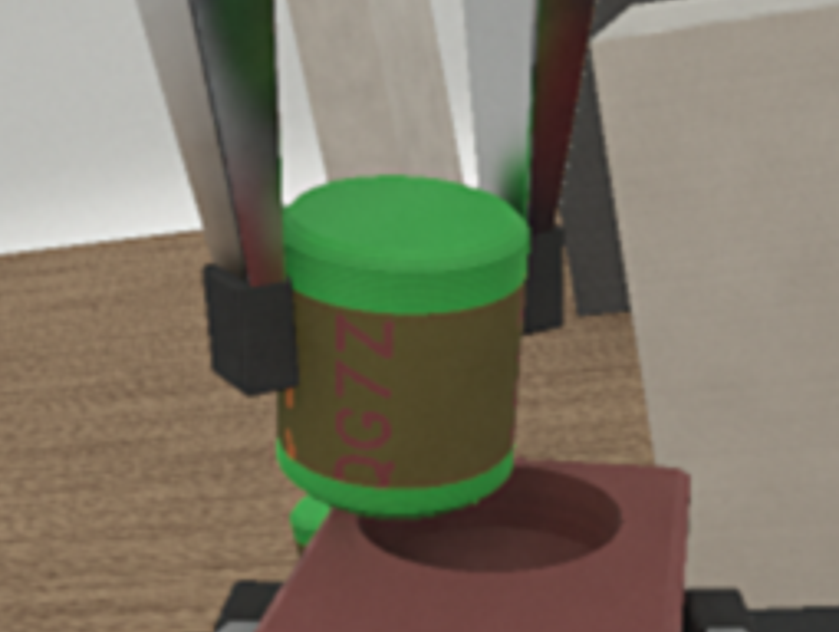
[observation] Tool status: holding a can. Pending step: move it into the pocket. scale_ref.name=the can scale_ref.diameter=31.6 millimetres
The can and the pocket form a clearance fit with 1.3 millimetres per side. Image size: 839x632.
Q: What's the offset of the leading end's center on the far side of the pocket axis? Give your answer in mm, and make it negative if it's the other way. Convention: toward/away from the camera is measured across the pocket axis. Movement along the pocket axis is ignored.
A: 11.4
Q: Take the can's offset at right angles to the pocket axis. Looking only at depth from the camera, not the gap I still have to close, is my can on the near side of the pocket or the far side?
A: It's on the far side.
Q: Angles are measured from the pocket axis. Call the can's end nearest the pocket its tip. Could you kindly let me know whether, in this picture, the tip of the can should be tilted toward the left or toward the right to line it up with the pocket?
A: The tip should be tilted toward the right.
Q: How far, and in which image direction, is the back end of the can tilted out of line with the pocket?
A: 3° to the right
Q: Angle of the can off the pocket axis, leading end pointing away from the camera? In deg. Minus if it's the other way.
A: 6
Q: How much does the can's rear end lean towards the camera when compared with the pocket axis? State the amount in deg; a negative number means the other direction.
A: 6
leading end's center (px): (395, 466)
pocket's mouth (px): (489, 513)
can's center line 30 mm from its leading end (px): (401, 258)
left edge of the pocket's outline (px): (356, 515)
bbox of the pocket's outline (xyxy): [357, 463, 622, 572]
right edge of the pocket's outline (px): (621, 512)
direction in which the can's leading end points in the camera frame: [-0.06, 0.89, 0.46]
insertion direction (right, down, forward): [-0.01, 0.93, 0.36]
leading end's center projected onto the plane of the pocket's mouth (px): (395, 480)
